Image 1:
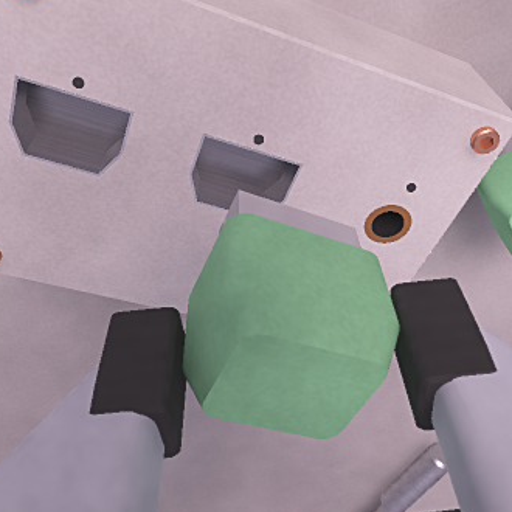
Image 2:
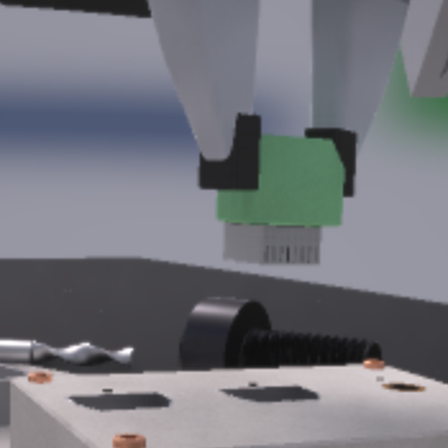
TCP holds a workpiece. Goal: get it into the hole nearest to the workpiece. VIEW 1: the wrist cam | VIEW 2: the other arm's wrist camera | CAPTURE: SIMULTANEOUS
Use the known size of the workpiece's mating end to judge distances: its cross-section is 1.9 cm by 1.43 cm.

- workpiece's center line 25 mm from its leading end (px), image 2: [281, 145]
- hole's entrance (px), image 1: [240, 181]
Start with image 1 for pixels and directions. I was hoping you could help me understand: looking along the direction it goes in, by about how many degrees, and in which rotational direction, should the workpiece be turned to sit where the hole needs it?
2.5° counterclockwise
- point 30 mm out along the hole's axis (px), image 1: [242, 287]
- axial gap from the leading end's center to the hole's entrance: 27.0 mm
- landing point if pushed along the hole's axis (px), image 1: [270, 154]
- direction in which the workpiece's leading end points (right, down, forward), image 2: [-0.04, 0.98, 0.17]
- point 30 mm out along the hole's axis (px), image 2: [280, 250]
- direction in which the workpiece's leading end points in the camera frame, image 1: [-0.07, -0.58, 0.81]
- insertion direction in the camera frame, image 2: [-0.04, 0.98, 0.17]
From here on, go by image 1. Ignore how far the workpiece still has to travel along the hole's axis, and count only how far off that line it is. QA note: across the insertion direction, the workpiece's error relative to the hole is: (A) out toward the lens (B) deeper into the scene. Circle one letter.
A
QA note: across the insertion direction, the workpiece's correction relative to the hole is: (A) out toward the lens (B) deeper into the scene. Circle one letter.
B
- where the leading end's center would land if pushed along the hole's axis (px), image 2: [271, 386]
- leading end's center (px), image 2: [276, 262]
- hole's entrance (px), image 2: [273, 394]
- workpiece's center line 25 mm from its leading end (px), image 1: [292, 379]
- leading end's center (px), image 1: [278, 243]
